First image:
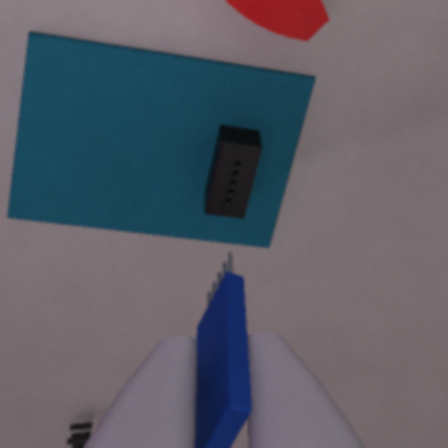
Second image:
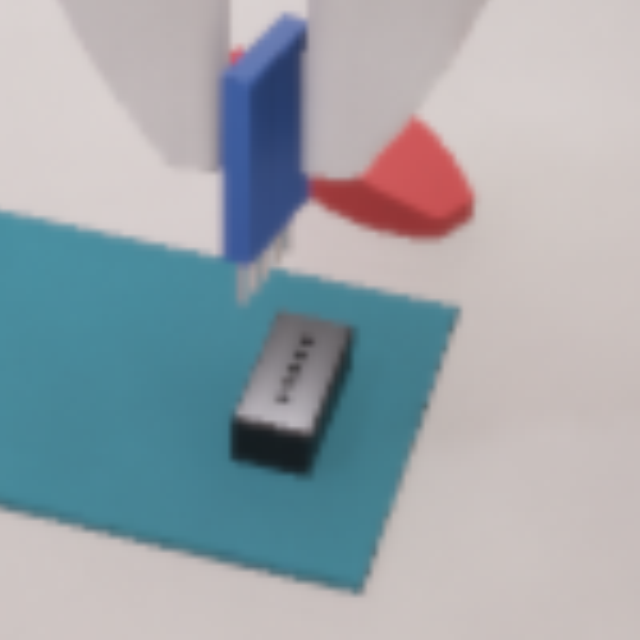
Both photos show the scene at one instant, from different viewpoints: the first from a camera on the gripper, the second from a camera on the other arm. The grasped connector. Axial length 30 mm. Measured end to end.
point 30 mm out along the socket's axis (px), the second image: x=305, y=168
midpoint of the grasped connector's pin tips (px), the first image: x=219, y=273

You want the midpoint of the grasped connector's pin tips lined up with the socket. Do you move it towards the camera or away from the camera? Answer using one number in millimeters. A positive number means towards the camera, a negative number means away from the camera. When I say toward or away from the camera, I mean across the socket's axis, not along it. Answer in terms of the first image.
6

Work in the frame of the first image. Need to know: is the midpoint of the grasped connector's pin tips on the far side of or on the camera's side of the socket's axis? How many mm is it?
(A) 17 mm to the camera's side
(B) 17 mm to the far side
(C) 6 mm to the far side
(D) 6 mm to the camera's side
C

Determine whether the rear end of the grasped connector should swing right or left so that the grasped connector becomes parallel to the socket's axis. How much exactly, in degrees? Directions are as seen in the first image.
1° right
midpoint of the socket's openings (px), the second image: x=294, y=369
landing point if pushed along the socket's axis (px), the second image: x=259, y=400
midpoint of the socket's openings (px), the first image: x=233, y=182

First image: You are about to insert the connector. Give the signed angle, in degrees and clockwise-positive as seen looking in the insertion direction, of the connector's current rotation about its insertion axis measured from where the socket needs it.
+12°
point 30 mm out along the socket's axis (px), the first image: x=242, y=298
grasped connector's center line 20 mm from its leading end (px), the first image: x=220, y=373
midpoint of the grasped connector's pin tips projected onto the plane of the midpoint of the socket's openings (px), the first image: x=217, y=204

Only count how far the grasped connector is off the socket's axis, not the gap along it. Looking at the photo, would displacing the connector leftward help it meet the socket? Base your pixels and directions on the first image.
No

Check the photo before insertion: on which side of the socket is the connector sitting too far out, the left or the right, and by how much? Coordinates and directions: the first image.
The left, 4 mm
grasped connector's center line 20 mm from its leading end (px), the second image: x=266, y=127

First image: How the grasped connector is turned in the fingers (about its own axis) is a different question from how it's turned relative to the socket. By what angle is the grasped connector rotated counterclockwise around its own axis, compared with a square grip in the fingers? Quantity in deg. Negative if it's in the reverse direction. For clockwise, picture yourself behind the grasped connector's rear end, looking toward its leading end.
-24
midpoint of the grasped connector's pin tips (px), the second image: x=265, y=275

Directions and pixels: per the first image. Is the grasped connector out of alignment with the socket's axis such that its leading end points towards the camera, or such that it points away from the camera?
away

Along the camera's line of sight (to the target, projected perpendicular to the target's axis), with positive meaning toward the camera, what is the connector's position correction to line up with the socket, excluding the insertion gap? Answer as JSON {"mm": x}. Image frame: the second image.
{"mm": -6}

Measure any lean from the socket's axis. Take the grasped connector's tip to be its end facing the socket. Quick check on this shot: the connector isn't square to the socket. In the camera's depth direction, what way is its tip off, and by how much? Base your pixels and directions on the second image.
Toward the camera, 2°

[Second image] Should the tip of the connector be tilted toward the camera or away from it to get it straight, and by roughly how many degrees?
Away from the camera, 2°
